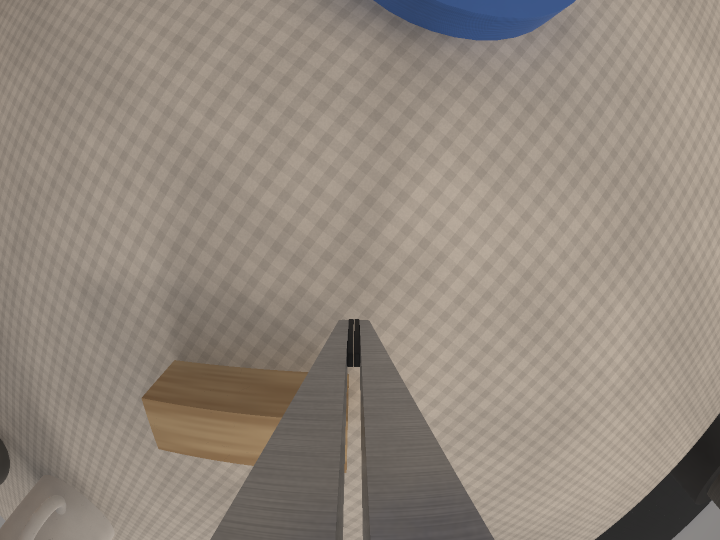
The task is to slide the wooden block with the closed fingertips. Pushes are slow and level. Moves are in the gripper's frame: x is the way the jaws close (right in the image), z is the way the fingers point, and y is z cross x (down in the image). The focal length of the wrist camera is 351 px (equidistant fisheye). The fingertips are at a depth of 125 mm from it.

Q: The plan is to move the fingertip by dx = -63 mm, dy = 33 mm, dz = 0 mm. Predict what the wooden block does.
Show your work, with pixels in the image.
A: The push goes from (354, 325) to (205, 391).
In the image, it goes mostly left.
The center of mass is at (250, 415).
The push's line passes above the center of mass.
Pushing left, above the center of mass, turns it counterclockwise.
Answer: It slides, and turns counterclockwise by about 10° (seen from above).

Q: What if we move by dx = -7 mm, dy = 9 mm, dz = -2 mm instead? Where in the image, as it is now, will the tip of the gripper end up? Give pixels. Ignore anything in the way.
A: (333, 349)
